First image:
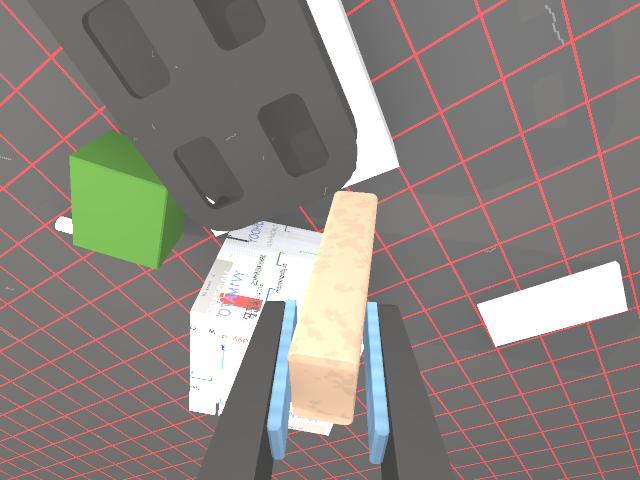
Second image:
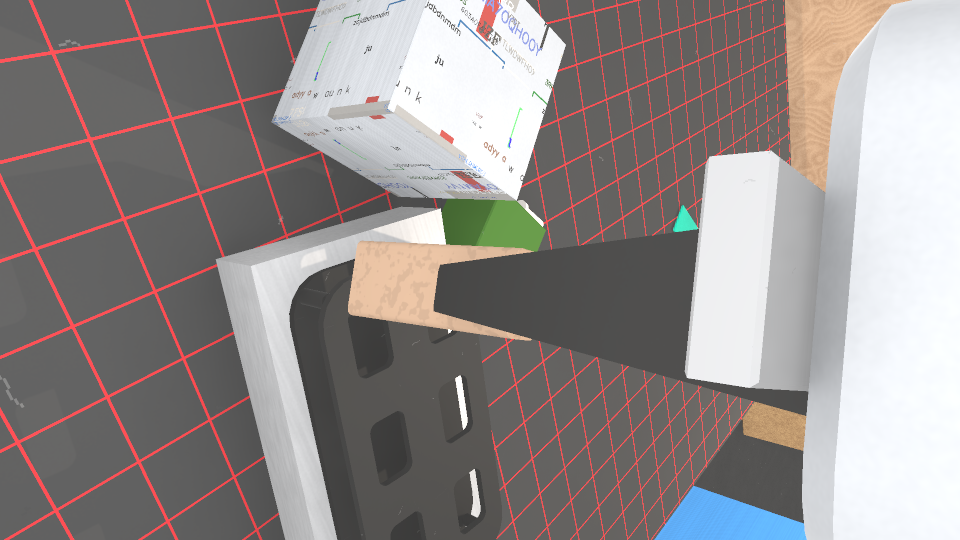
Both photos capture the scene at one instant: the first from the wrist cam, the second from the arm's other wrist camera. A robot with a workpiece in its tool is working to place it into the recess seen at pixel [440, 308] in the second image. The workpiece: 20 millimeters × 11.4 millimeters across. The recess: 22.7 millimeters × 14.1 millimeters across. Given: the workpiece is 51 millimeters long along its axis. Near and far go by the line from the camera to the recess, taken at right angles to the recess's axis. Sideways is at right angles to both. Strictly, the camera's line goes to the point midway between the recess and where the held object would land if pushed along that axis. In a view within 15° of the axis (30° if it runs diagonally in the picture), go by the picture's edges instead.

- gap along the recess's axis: 16.2 mm
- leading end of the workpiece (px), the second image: [367, 279]
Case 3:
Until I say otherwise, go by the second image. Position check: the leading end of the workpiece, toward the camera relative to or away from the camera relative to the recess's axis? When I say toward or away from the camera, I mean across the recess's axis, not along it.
toward
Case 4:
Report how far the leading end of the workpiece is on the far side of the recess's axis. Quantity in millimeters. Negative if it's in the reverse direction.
-44.8
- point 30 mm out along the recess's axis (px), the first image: [171, 227]
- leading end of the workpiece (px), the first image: [354, 223]
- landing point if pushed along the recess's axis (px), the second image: [333, 273]
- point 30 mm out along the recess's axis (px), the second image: [507, 321]
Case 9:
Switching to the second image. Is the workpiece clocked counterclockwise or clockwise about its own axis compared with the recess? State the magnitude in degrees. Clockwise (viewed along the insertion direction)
clockwise, 25°
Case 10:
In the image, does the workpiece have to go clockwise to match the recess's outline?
No.
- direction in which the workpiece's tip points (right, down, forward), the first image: [0.18, -0.60, 0.78]
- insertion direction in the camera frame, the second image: [-0.72, -0.10, 0.68]
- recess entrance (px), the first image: [209, 175]
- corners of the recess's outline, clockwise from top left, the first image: [169, 151], [207, 132], [247, 197], [211, 212]
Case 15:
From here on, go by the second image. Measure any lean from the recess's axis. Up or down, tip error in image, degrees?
Down 3°
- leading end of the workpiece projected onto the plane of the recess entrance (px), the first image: [354, 195]
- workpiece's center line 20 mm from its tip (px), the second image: [422, 285]
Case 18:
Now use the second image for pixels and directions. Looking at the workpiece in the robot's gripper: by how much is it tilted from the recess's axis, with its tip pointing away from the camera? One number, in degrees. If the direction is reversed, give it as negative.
-6
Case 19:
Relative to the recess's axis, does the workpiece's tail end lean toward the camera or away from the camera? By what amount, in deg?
away, 6°
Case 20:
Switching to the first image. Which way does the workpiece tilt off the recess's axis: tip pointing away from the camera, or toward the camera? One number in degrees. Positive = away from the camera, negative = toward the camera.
-5
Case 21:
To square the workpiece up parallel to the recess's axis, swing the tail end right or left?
right
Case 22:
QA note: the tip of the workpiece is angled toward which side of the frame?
Right
